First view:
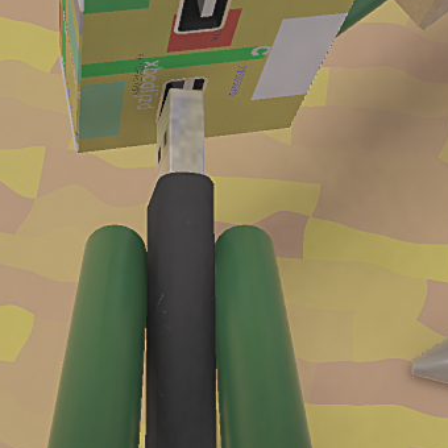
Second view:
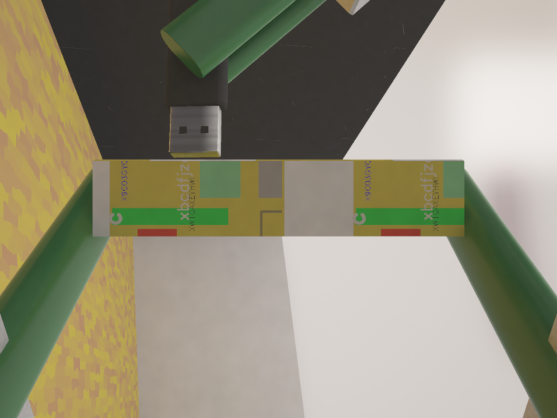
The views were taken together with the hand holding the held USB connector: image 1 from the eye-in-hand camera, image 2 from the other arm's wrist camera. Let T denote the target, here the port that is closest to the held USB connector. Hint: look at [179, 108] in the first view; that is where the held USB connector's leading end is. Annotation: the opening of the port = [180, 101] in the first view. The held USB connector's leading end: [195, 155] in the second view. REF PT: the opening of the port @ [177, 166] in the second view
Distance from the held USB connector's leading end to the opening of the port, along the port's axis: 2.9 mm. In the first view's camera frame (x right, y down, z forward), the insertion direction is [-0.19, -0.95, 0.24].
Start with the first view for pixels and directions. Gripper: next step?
Swing the held USB connector's back end 10° to the right and 2° away from the viewer, pivoting on its tip. Roll it 3° anticlockwise, as seen from its back end. Move the held USB connector 4.2 mm away from the viewer. Then slide it straight in.
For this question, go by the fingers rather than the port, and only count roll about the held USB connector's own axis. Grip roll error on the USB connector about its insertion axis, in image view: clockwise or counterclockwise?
clockwise
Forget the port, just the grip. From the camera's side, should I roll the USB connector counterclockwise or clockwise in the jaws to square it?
counterclockwise
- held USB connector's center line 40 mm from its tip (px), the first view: [179, 406]
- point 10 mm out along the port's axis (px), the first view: [193, 168]
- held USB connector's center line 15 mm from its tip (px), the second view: [196, 97]
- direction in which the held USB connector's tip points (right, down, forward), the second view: [0.00, 0.98, -0.18]
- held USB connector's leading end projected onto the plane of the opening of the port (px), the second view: [195, 167]
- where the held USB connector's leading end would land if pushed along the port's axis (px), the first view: [175, 88]
